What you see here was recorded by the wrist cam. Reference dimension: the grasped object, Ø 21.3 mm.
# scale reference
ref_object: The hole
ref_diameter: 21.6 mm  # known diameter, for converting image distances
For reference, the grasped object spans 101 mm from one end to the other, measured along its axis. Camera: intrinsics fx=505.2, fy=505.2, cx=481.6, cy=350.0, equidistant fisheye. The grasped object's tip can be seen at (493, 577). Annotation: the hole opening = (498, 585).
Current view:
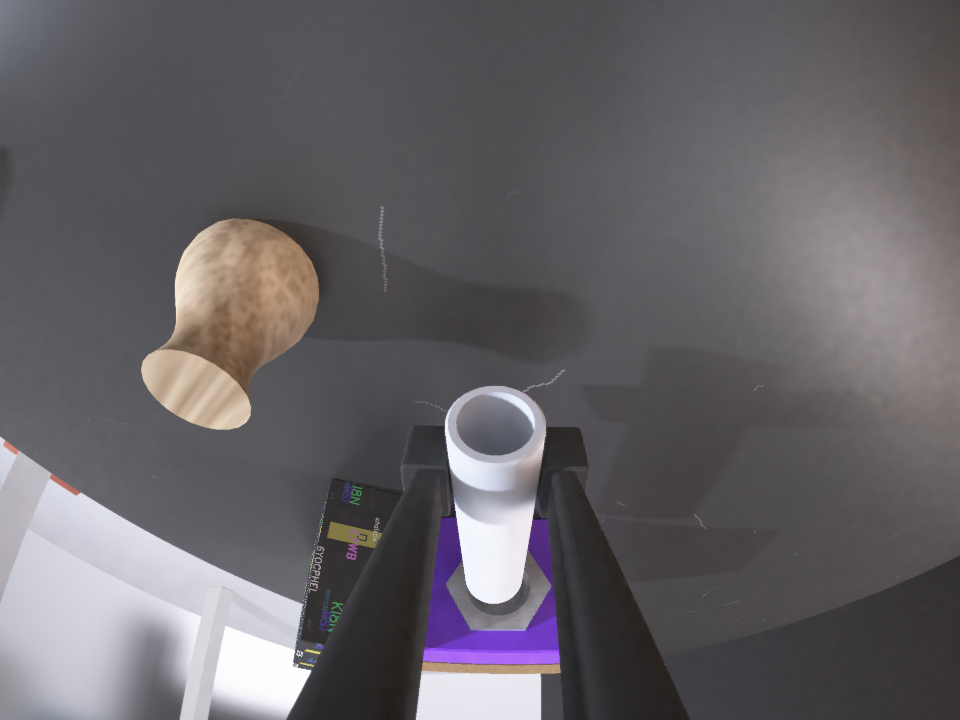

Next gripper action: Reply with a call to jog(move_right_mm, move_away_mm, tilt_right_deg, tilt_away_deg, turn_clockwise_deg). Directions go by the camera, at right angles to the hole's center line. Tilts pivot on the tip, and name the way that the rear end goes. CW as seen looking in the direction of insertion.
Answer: jog(1.9, 0.8, 0, 0, 0)
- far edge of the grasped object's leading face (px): (494, 551)
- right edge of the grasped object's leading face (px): (522, 577)
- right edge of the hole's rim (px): (525, 586)
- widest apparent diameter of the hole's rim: 54 px
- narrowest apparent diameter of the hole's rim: 49 px
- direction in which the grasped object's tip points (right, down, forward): [0.02, 0.70, 0.72]
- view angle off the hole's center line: 17°
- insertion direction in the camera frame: [0.01, 0.69, 0.72]
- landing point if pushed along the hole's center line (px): (493, 587)
